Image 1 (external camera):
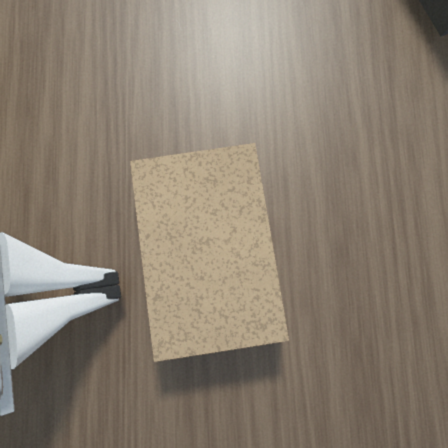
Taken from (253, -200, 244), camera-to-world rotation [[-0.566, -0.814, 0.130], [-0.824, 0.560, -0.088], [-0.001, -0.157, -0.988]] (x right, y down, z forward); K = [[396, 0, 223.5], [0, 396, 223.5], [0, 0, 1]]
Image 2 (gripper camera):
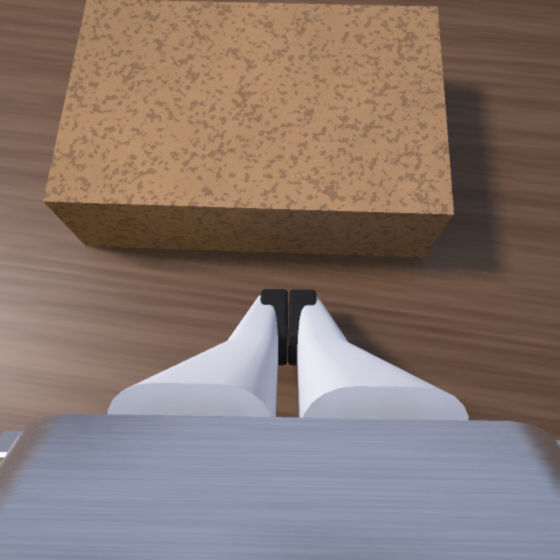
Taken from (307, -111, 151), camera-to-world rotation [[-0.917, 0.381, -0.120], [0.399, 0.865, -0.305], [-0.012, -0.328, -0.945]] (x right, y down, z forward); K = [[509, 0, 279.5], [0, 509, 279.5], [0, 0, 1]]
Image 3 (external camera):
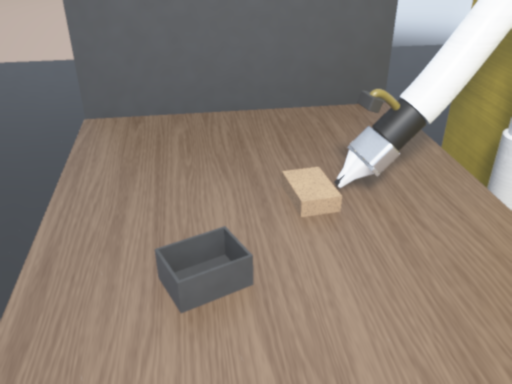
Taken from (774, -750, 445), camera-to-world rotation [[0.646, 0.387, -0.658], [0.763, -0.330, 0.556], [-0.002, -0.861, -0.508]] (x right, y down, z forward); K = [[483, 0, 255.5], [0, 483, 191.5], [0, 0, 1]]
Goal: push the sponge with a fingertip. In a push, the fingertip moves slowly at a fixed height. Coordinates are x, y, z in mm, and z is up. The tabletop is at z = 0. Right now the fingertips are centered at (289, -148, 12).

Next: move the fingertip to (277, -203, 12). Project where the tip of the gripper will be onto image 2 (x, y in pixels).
(254, 139)

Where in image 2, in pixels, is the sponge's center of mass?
(257, 129)

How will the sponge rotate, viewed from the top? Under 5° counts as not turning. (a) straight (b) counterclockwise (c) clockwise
a

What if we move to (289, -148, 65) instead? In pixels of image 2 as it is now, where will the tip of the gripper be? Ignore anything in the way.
(293, 221)

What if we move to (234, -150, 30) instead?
(477, 198)
